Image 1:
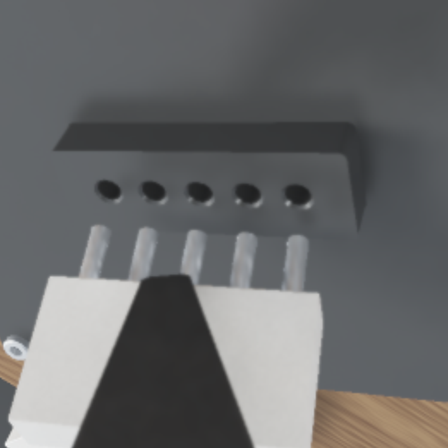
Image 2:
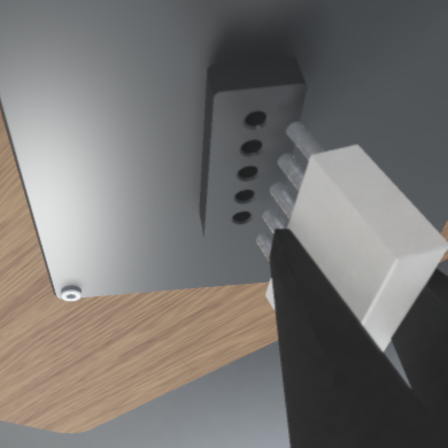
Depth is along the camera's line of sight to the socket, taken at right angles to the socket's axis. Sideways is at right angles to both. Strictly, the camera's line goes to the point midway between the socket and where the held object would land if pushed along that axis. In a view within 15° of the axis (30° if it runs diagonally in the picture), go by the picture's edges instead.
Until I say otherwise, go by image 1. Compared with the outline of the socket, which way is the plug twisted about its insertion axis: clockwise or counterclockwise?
It's twisted clockwise.
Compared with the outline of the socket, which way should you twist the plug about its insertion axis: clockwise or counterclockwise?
Twist it counterclockwise.
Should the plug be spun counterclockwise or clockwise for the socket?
Counterclockwise
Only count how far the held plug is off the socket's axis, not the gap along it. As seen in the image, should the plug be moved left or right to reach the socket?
Left
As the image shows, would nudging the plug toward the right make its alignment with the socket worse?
Yes
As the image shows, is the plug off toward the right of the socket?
Yes
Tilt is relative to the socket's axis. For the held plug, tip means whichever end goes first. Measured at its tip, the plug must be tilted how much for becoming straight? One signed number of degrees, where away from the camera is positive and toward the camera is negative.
+11°
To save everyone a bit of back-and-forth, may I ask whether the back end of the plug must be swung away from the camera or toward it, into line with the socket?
Toward
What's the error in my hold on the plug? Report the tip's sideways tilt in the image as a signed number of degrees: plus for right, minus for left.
-11°
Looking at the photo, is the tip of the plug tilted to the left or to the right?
To the left.
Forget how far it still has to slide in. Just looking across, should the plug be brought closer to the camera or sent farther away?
closer
